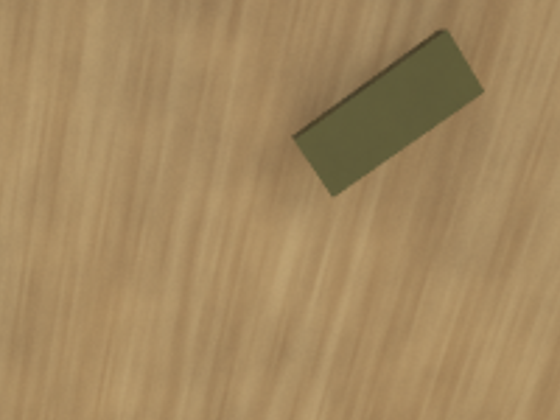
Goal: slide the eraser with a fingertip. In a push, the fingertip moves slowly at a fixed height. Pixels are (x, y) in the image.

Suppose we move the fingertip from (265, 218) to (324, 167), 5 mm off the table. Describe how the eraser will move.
It slides along with almost no turn.
